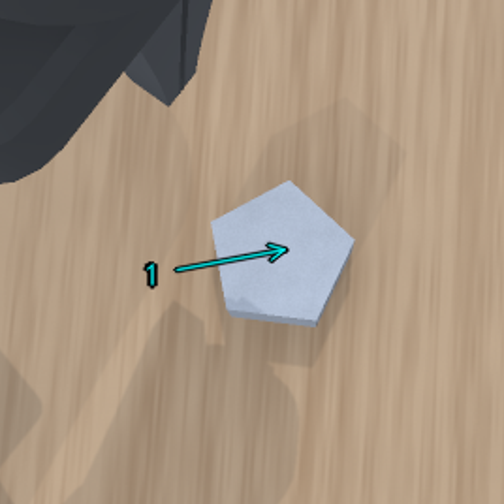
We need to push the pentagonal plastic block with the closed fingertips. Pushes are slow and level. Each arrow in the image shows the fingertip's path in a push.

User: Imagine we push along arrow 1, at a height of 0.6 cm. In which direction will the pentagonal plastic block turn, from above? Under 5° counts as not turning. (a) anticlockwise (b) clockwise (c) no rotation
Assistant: b
